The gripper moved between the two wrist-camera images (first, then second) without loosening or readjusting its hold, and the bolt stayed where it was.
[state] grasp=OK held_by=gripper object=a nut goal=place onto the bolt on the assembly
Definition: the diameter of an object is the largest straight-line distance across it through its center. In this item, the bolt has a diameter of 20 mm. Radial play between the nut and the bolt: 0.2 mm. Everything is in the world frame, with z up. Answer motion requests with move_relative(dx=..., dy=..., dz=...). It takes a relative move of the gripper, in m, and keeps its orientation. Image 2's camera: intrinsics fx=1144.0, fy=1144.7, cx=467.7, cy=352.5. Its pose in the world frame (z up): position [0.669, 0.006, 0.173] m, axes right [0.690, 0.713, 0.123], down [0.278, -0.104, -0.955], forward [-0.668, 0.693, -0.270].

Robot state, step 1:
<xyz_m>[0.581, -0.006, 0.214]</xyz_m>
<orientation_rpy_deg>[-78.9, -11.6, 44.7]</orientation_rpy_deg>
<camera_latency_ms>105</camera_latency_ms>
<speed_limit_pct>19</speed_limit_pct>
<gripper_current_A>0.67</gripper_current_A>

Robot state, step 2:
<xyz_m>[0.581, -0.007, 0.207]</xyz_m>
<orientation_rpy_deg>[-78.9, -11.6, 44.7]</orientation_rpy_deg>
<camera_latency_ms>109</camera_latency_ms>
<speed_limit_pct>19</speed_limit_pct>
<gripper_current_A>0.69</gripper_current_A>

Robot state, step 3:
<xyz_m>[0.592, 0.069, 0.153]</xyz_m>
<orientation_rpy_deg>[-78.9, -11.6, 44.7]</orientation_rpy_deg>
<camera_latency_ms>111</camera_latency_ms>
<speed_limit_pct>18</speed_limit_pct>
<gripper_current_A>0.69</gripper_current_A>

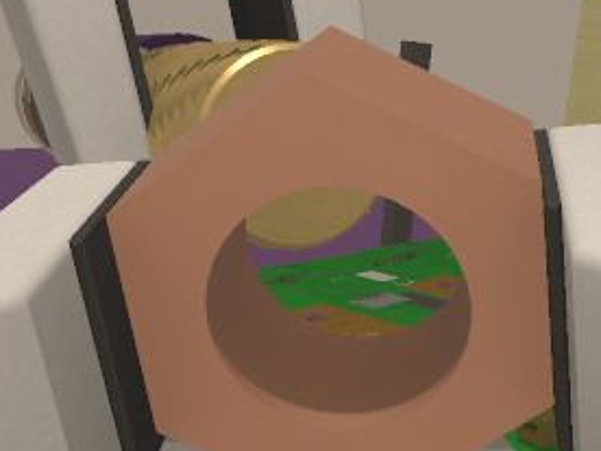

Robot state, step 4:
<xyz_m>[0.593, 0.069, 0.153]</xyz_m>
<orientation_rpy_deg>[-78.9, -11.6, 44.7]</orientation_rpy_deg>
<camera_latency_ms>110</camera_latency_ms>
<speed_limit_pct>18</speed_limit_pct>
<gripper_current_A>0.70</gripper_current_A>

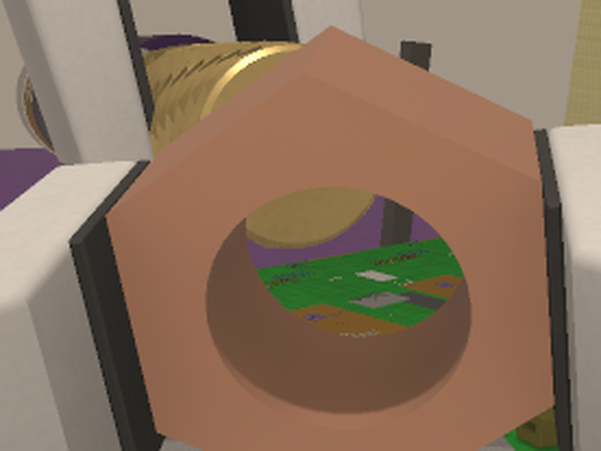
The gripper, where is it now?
[0.593, 0.069, 0.153]

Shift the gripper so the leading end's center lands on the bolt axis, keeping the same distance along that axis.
move_relative(dx=-0.001, dy=-0.002, dz=0.007)

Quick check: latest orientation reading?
[-78.9, -11.6, 44.7]
